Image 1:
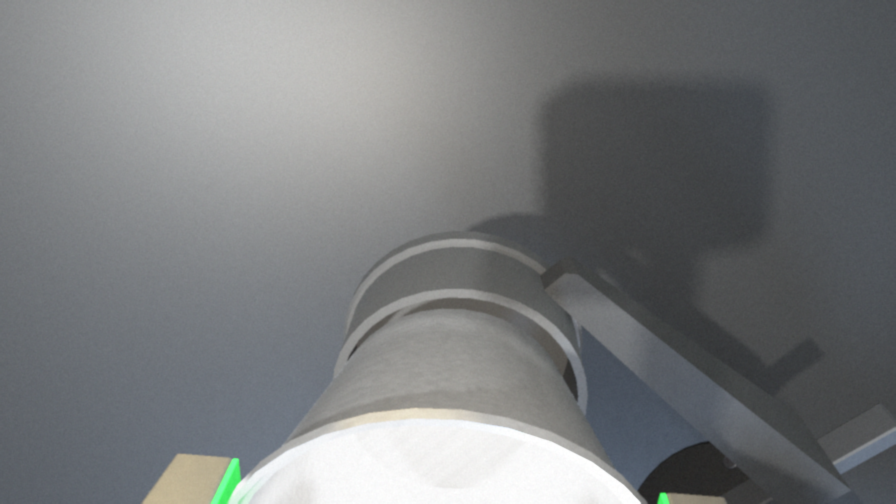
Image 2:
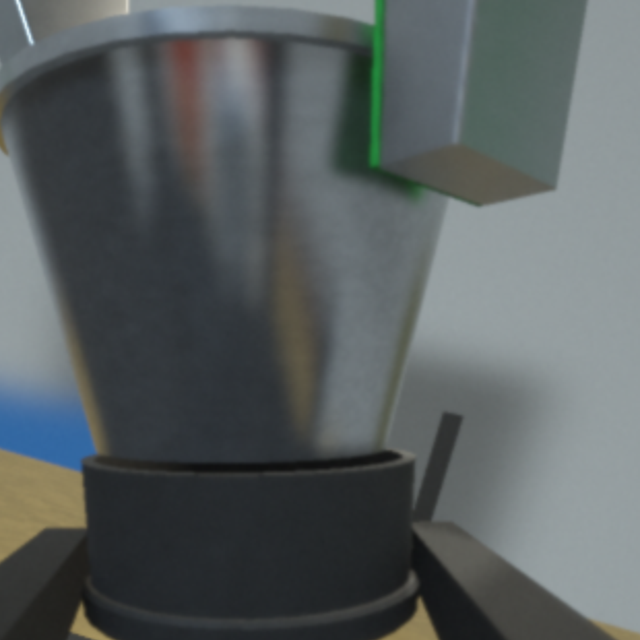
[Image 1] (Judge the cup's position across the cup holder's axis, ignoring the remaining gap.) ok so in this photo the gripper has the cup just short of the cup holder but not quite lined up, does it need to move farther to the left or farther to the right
farther to the right
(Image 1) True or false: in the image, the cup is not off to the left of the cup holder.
False
